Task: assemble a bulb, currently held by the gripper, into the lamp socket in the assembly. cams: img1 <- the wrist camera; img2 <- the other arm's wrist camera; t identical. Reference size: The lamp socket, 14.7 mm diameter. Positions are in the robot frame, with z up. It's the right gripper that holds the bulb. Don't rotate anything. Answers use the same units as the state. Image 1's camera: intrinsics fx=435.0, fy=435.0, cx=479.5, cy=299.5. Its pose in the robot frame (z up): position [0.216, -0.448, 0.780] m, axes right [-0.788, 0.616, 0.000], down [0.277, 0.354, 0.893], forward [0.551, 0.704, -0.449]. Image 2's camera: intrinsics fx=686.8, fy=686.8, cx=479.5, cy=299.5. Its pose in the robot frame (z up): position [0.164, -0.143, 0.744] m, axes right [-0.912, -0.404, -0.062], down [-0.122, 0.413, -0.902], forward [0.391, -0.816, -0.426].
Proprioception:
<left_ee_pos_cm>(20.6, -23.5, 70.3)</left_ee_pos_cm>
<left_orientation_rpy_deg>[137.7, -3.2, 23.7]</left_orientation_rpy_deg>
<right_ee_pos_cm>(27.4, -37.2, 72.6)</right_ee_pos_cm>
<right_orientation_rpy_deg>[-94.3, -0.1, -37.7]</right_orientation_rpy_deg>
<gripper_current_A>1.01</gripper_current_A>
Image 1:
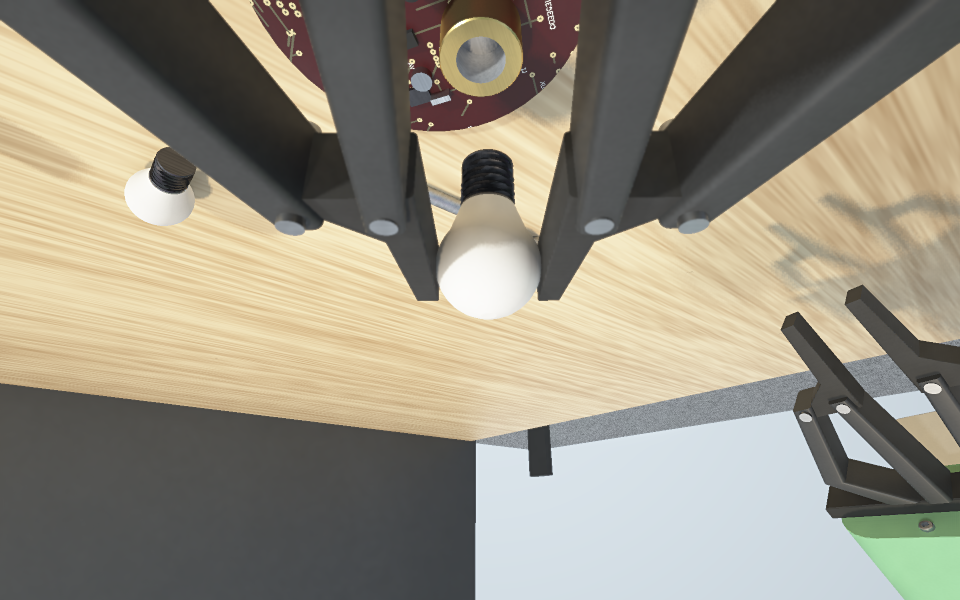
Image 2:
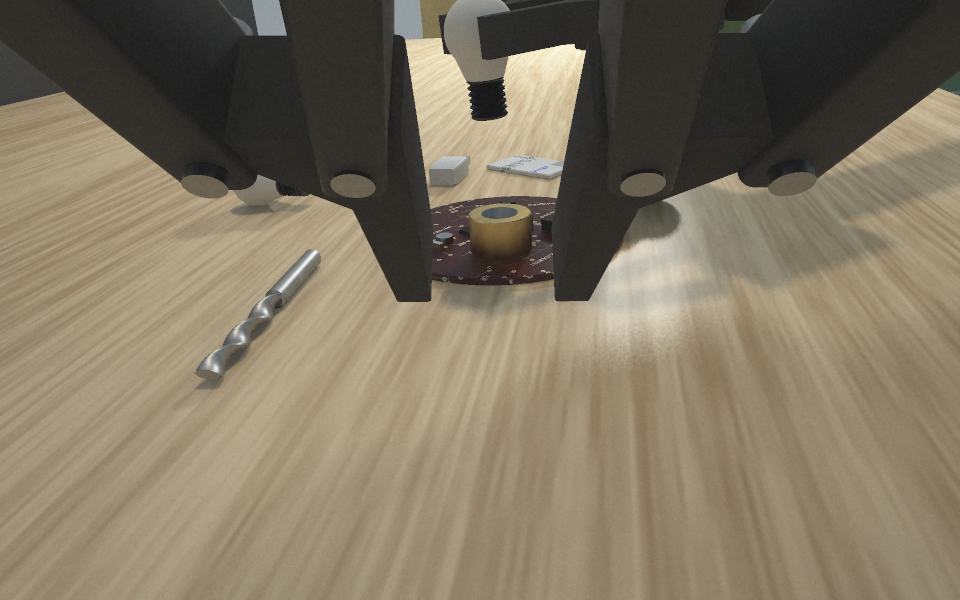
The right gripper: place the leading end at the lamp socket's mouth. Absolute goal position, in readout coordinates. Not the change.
(27.4, -37.5, 68.8)
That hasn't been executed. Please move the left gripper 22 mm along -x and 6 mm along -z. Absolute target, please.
(18.4, -23.5, 69.7)
